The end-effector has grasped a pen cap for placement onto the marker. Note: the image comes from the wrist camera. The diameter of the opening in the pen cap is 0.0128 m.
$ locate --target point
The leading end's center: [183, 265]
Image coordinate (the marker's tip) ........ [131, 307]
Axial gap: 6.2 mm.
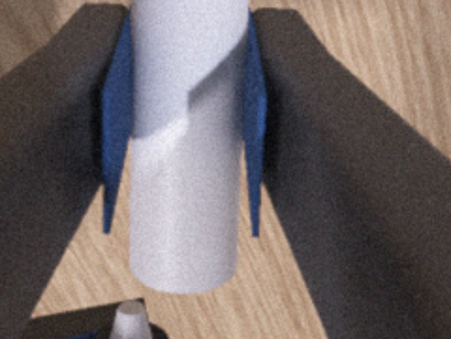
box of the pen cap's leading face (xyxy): [129, 238, 236, 294]
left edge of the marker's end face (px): [118, 307]
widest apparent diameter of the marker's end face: 26 px
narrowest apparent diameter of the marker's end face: 15 px
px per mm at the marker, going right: 7.2
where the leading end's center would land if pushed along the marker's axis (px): [182, 303]
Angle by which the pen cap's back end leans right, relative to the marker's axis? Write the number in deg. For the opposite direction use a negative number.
0
